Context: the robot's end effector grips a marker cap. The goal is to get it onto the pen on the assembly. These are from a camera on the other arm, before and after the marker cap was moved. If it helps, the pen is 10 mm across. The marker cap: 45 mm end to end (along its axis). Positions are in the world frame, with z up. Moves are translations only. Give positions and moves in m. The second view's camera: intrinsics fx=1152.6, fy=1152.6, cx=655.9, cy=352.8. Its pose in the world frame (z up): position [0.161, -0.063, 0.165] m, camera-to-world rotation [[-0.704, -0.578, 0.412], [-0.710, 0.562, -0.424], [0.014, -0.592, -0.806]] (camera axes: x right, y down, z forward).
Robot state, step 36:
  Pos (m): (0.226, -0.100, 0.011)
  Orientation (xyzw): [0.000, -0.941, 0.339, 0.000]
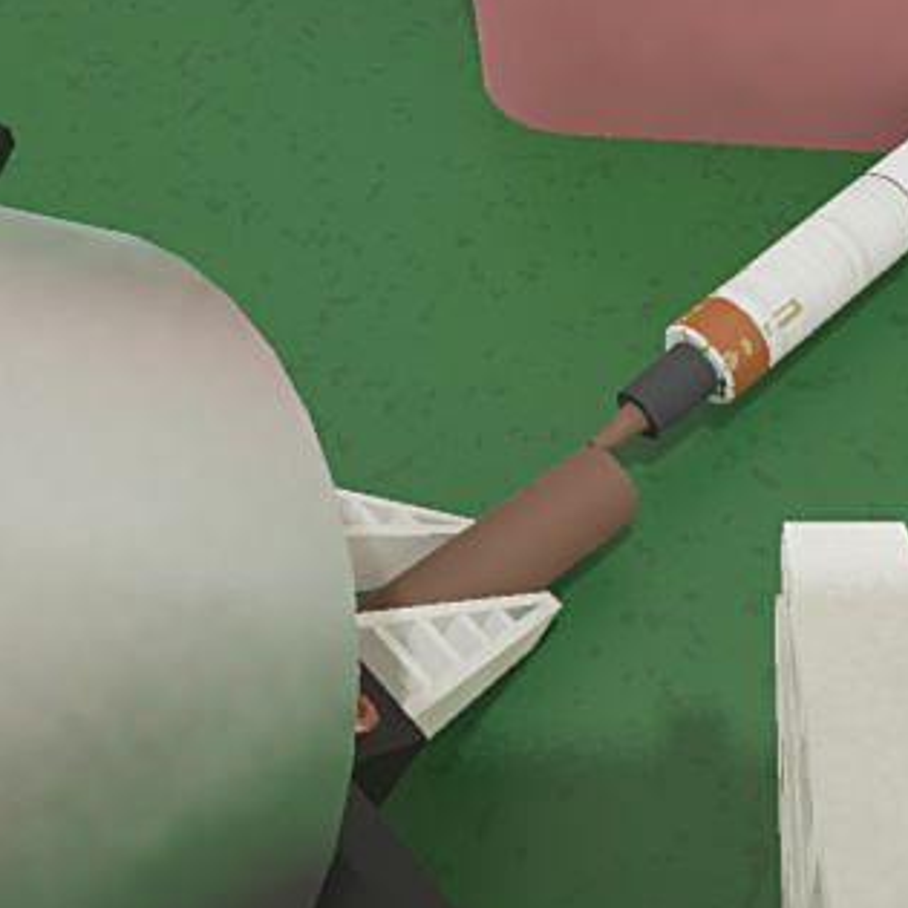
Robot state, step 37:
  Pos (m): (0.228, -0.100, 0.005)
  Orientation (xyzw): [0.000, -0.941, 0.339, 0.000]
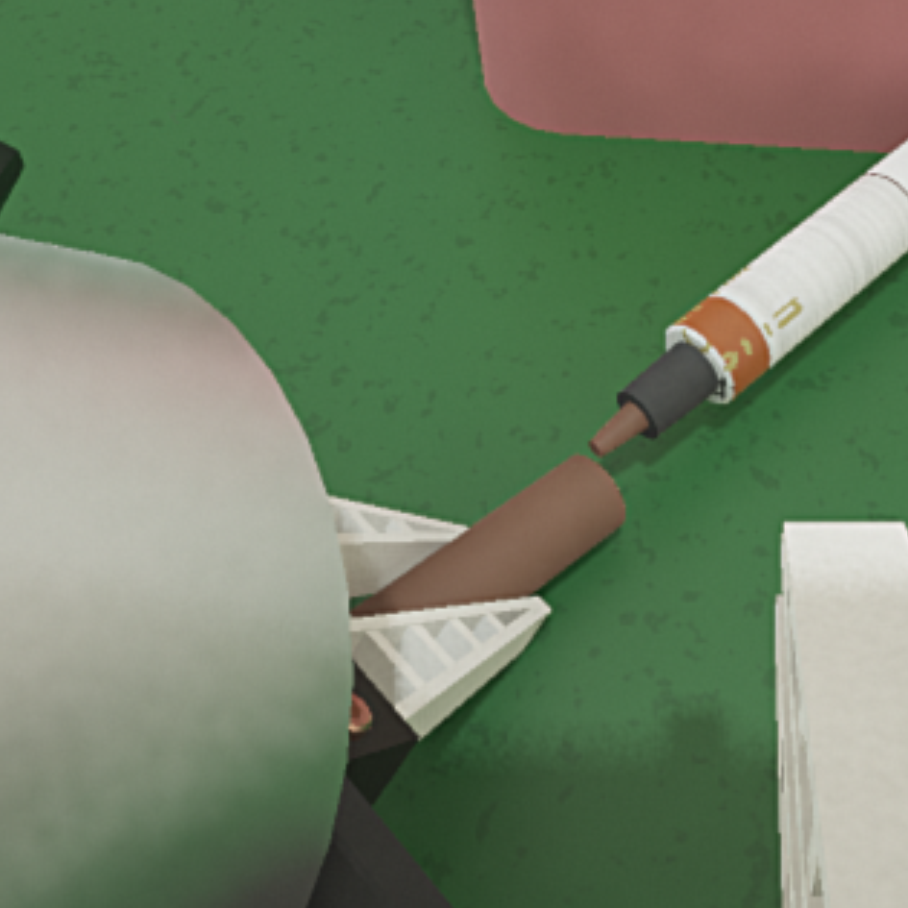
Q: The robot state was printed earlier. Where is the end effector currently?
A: (0.228, -0.100, 0.005)
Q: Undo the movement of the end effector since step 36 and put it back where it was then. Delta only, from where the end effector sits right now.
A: (-0.002, 0.000, 0.006)
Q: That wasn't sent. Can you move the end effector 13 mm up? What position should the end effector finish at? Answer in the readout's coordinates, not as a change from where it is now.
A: (0.228, -0.100, 0.018)
